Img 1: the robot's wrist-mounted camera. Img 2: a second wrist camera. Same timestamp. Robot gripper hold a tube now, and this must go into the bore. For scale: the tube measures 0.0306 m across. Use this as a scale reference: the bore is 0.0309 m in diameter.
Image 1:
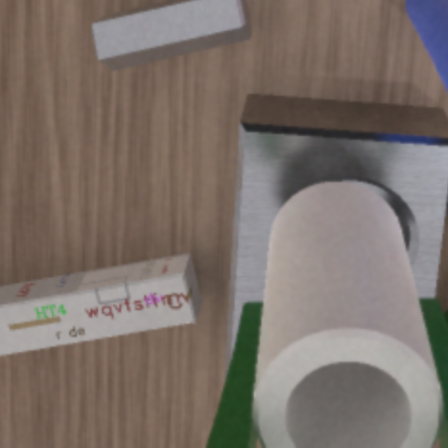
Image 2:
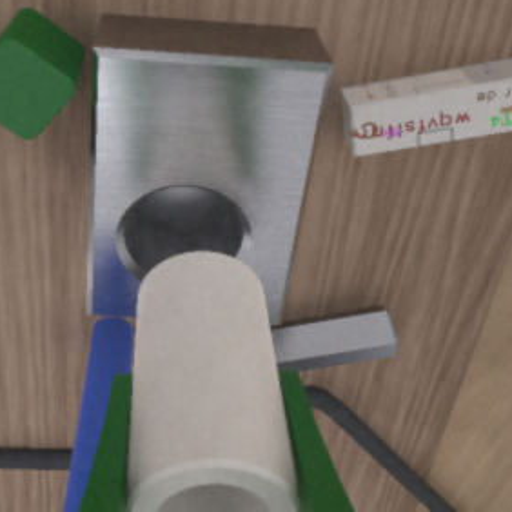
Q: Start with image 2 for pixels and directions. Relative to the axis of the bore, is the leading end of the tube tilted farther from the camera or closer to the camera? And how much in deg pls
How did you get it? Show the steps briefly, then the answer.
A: Leading end at (200, 300)
30 mm back along its center line: (207, 411)
If it were straight, that would be at (207, 411)
The difference has a component of 0.0 px closer to the camera
At about 3.35 px/mm, that's 0.0 / 3.35 = 0.0 mm
Its rear end leans asin(0.0 / 30) = 0° that way
=> 0°

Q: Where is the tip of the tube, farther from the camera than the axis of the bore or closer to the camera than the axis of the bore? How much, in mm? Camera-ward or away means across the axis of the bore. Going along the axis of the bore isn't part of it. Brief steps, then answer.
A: Image 2: leading end at (200, 300), bore at (183, 241)
Image 1: leading end at (336, 242), bore at (349, 241)
Let g be the gap along the axis, d the offset away from image 2's camera, and s the offset to the right in image 2
s ≈ 3.7 mm
In image 2 it looks 14.1 mm out along the axis: 0.64 g + 0.77 d - 0.01 s = 14.1
In image 1 it looks 0.0 mm out along the axis: 0.51 g - 0.86 d - 0.05 s = 0.0
Solving: g = 13.0 mm, d = 7.5 mm
=> Farther, 7.5 mm

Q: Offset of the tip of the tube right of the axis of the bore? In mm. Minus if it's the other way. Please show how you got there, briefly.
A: Leading end at (200, 300), bore at (183, 241)
Gap along the axis ≈ 13.0 mm
Pushed straight in, it lands at (198, 263)
Its miss has a component of 14.2 px right
Scale that way ≈ 3.87 px/mm
Offset = 14.2 / 3.87 = 3.7 mm
=> 3.7
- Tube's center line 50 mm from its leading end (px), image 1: (347, 411)
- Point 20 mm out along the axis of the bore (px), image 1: (355, 289)
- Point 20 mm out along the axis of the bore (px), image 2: (185, 299)
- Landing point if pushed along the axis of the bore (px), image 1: (334, 214)
